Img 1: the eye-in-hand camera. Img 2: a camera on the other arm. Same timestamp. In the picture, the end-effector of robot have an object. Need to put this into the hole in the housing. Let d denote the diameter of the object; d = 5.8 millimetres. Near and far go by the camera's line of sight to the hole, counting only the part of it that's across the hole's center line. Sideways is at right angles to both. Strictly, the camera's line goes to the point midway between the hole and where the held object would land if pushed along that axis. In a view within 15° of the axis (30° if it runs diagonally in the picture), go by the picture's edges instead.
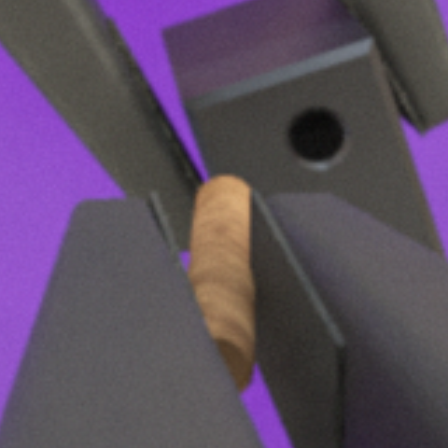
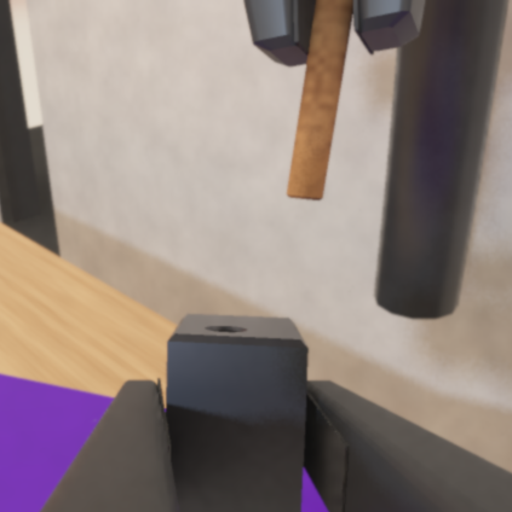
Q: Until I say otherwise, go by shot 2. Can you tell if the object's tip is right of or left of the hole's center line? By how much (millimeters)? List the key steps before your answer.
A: Tip at (304, 199), hole at (225, 329)
Gap along the axis ≈ 23.0 mm
Pushed straight in, it lands at (298, 336)
Its miss has a component of 72.3 px right
Scale that way ≈ 5.94 px/mm
Offset = 72.3 / 5.94 = 12.2 mm
Answer: right, 12.2 mm
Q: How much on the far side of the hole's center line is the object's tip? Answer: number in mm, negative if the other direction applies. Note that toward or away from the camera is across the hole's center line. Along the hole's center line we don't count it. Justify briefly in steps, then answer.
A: Shot 2: tip at (304, 199), hole at (225, 329)
Shot 1: tip at (225, 203), hole at (317, 137)
Let g be the gap along the axis, d the offset away from shot 2's camera, and s the offset to the right in shot 2
s ≈ 12.2 mm
In shot 2 it looks 22.0 mm out along the axis: 0.99 g + 0.15 d - 0.01 s = 22.0
In shot 1 it looks 1.5 mm out along the axis: 0.32 g + 0.93 d - 0.2 s = 1.5
Solving: g = 22.9 mm, d = -3.6 mm
Answer: -3.6
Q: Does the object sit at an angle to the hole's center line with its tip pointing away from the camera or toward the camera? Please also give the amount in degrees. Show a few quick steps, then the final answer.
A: Tip at (304, 199)
30 mm back along its center line: (334, 7)
If it were straight, that would be at (312, 11)
The difference has a component of 4.0 px toward the camera
At about 2.07 px/mm, that's 4.0 / 2.07 = 1.9 mm
Its tail end leans asin(1.9 / 30) = 4° that way, so its tip points away from the camera
Answer: away, 4 deg
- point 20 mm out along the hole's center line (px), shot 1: (350, 194)
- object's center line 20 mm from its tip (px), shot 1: (221, 271)
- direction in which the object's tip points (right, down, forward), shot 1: [0.21, -0.15, 0.97]
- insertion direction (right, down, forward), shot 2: [-0.01, 1.00, 0.10]
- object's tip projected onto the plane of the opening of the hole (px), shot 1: (204, 137)
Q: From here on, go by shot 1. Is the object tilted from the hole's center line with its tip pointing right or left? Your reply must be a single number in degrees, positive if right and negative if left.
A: 6
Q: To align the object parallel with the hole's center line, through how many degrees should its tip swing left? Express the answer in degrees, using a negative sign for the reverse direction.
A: 6
